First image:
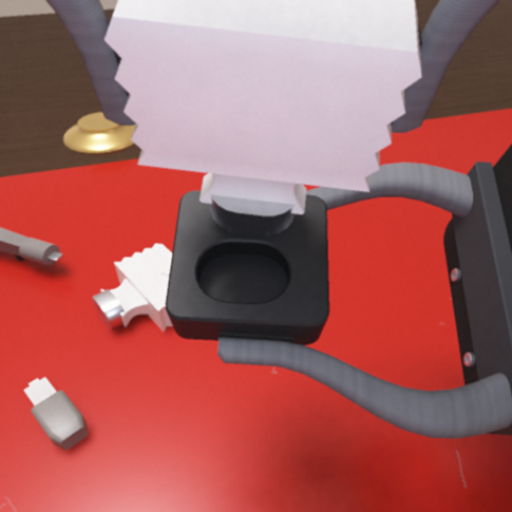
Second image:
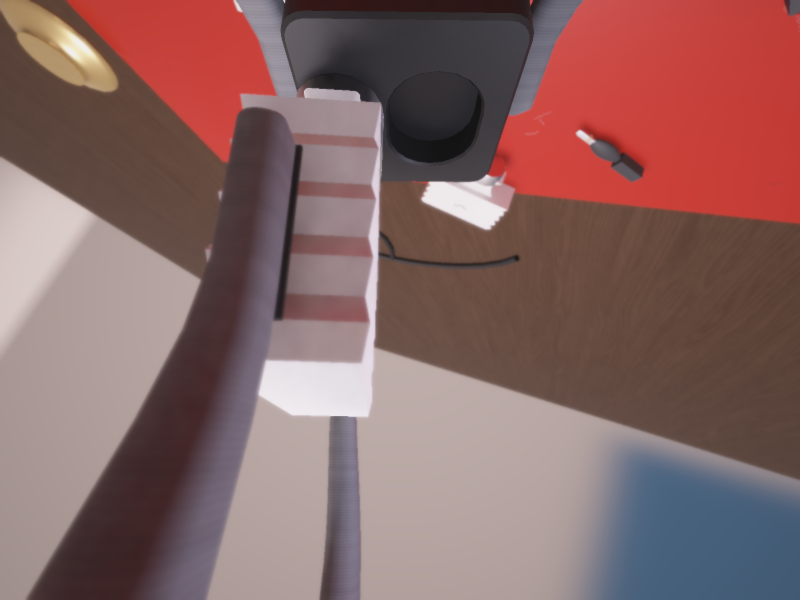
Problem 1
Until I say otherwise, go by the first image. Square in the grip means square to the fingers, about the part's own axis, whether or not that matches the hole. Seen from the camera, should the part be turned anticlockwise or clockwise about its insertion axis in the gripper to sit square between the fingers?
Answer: Anticlockwise

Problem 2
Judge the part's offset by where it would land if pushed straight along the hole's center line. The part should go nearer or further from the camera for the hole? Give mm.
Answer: Nearer, 20.2 mm.

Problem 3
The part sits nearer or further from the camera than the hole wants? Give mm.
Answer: Further, 20.2 mm.

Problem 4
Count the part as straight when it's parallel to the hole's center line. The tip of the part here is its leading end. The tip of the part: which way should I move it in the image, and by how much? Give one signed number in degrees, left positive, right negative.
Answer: -3°

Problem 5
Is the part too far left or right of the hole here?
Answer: right

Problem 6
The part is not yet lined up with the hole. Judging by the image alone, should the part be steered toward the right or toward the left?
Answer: Toward the left

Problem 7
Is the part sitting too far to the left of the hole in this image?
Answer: No

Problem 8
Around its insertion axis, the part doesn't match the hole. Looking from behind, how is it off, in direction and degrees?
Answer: Clockwise by 3°
